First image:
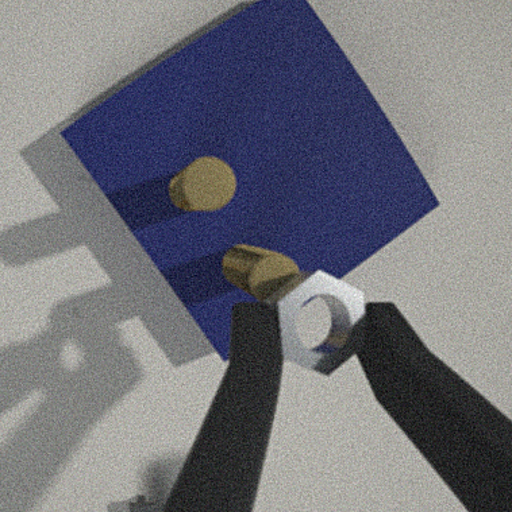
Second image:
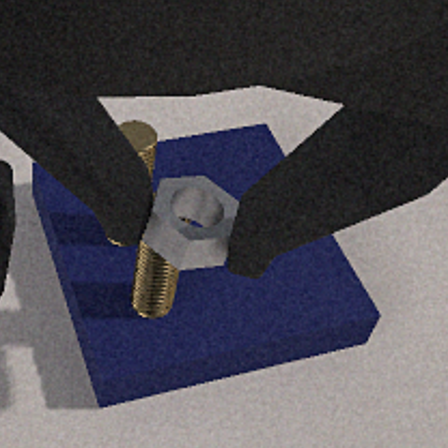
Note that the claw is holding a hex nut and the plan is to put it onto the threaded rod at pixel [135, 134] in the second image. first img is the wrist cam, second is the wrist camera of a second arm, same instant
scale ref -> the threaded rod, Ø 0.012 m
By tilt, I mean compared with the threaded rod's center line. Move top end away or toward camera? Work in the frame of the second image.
toward

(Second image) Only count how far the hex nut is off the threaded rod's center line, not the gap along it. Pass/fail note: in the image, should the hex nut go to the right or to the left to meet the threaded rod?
To the left

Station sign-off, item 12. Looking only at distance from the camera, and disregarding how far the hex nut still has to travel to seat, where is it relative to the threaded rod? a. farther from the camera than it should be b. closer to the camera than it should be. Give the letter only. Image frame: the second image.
b

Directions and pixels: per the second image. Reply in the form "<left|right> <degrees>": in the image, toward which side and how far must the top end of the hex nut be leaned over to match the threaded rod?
left 7

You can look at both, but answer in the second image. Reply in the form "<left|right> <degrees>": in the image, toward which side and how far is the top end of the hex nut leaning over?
right 7

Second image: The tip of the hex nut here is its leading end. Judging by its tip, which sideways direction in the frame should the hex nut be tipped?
Right
